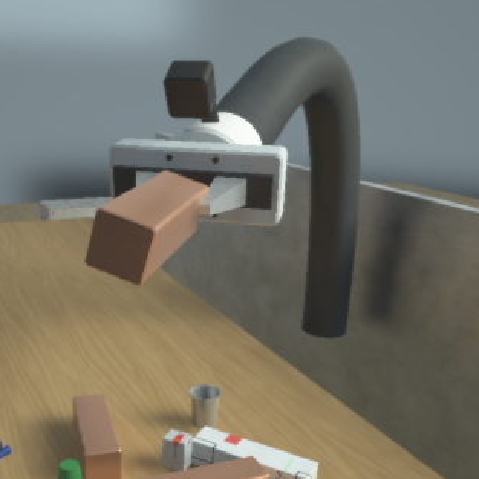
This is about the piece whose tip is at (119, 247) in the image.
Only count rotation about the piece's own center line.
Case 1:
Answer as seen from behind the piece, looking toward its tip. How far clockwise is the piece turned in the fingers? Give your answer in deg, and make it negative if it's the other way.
-16

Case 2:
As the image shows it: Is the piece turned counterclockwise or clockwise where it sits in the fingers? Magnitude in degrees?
16° clockwise

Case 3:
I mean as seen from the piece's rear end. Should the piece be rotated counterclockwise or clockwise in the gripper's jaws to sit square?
Clockwise

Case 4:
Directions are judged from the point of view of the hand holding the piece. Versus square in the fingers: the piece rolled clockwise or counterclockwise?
Counterclockwise
